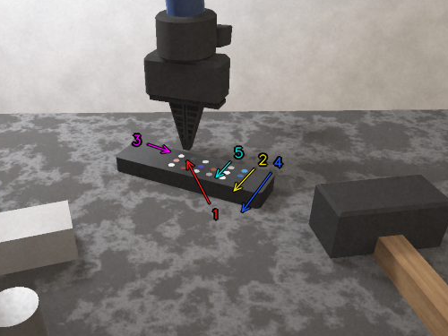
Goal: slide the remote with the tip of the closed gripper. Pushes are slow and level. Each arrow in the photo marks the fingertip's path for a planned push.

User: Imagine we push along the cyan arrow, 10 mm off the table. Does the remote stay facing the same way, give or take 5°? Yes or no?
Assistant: No
